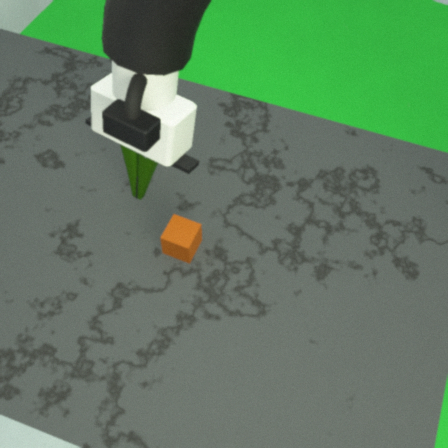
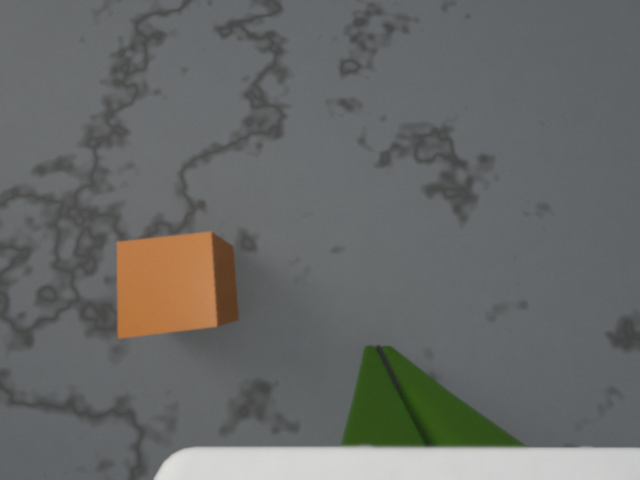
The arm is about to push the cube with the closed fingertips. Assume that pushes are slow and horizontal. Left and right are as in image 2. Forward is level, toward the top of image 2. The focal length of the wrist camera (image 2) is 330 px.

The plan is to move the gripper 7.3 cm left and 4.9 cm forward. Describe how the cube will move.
It slides, and turns counterclockwise by about 30° (seen from above).

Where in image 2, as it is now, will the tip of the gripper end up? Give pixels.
(194, 229)

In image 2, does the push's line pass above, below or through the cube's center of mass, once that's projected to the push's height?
Above it
